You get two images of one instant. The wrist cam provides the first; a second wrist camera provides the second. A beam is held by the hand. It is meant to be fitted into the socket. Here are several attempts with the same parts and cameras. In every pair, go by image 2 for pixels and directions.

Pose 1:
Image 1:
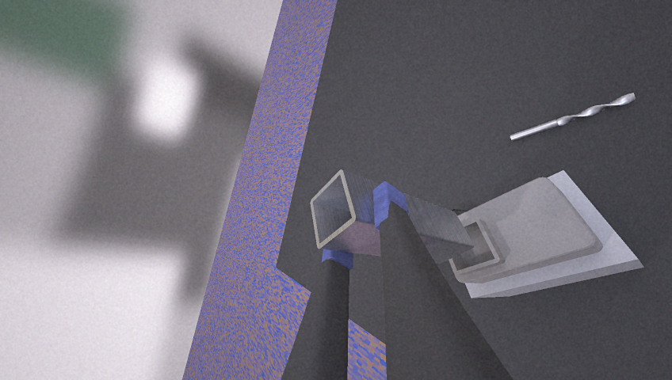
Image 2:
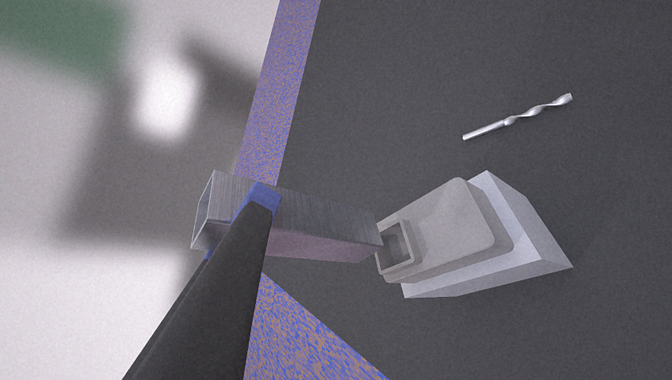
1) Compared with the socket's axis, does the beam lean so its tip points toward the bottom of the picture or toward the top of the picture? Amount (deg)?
0°
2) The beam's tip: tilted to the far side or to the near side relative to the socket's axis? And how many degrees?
0°
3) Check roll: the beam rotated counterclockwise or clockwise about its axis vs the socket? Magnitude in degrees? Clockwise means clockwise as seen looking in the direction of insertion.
counterclockwise, 5°
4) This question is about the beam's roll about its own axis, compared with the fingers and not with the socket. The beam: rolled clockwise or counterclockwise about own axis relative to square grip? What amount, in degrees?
0°
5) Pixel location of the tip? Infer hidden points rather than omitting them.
(364, 237)
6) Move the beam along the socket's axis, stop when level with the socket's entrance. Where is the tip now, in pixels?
(388, 241)

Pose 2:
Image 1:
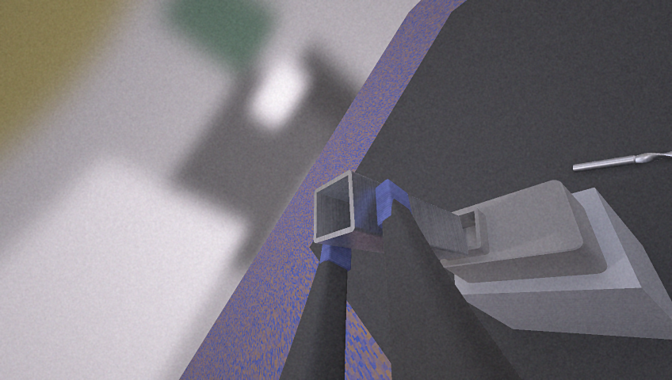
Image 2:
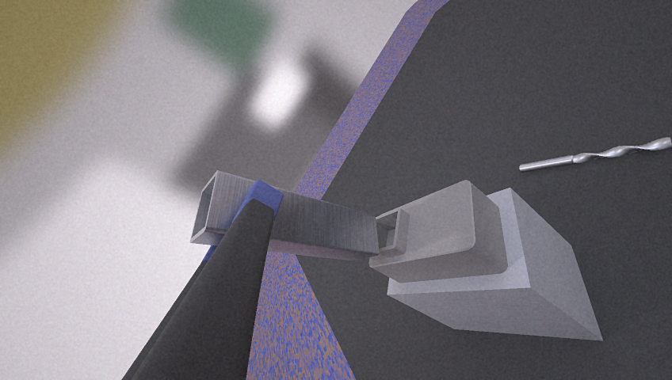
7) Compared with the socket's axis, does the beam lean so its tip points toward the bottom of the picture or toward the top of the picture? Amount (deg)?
up, 13°
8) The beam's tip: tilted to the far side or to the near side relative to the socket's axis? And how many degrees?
far side, 17°
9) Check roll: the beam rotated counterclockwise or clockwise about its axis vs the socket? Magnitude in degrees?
counterclockwise, 1°
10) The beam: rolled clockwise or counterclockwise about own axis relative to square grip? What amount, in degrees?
clockwise, 15°
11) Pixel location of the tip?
(362, 238)
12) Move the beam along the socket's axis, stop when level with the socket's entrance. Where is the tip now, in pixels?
(379, 248)
